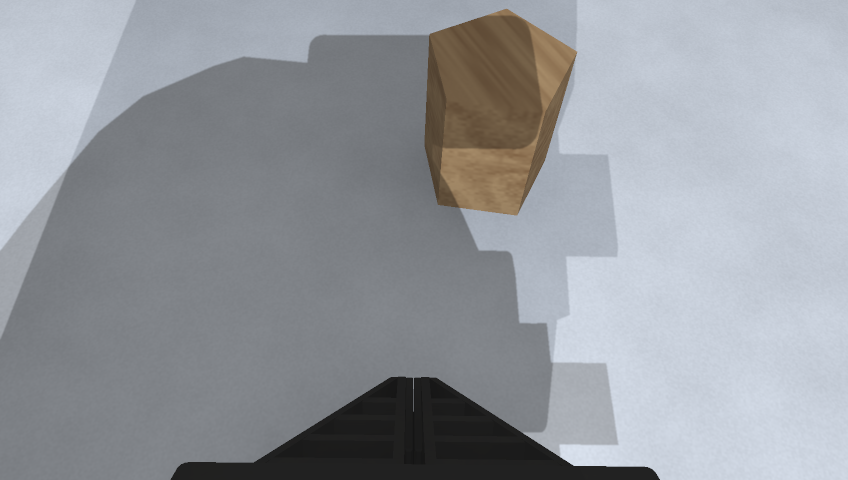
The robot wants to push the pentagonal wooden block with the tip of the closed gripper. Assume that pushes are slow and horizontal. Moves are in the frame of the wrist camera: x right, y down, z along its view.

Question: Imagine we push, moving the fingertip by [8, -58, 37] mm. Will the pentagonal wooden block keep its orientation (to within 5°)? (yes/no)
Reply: no

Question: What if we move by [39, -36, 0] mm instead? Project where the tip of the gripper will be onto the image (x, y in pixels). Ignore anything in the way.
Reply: [597, 228]

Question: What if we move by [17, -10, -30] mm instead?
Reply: [517, 380]

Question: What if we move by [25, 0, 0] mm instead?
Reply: [532, 398]

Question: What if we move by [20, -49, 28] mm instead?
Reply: [493, 176]
